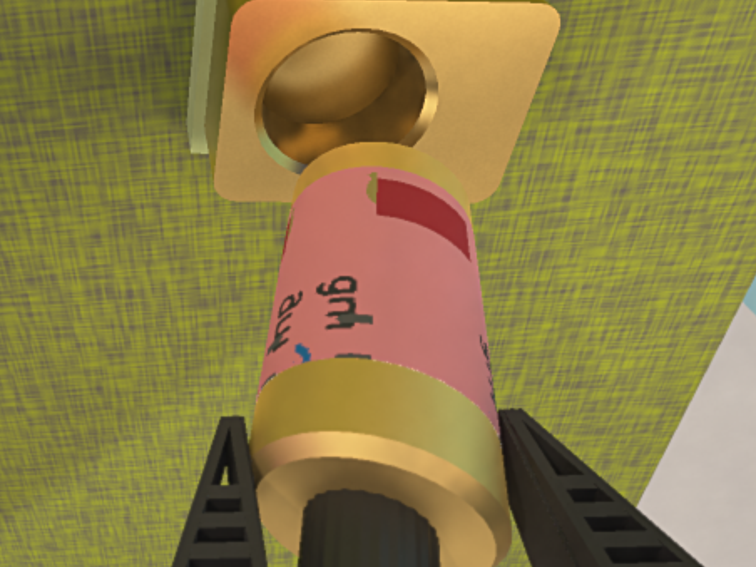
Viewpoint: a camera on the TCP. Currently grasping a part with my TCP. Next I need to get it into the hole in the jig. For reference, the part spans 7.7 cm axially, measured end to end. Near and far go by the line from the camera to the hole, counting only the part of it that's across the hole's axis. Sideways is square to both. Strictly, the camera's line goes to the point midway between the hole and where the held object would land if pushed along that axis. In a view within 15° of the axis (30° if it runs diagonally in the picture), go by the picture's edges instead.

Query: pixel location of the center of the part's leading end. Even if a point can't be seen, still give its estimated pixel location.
[378, 203]
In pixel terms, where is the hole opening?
[345, 109]
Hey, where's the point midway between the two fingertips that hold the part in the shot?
[366, 431]
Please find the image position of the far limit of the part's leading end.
[400, 256]
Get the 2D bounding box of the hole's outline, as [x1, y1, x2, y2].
[263, 37, 428, 172]
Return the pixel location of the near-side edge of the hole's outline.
[316, 46]
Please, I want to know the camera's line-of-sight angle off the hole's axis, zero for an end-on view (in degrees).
38
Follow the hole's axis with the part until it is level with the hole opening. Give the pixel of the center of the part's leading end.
[349, 139]
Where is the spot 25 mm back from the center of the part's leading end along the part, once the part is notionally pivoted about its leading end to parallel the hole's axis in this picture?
[421, 299]
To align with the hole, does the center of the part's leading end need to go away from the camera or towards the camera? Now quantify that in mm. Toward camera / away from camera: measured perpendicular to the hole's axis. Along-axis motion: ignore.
8.7 mm towards
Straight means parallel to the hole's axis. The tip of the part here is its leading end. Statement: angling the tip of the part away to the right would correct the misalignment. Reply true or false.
false
